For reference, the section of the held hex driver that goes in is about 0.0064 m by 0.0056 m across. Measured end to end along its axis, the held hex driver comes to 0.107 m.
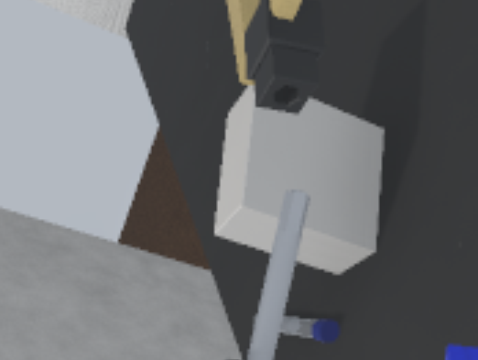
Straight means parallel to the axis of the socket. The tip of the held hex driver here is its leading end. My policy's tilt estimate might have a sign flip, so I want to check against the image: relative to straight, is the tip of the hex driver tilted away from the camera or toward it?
The tip is tilted toward the camera.
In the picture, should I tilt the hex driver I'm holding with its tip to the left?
Yes
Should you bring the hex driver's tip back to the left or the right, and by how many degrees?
The left, 17°
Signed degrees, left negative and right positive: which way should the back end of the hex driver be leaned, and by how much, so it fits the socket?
+17°
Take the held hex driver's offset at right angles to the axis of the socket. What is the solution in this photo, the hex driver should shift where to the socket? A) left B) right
A
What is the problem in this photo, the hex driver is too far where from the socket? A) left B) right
B
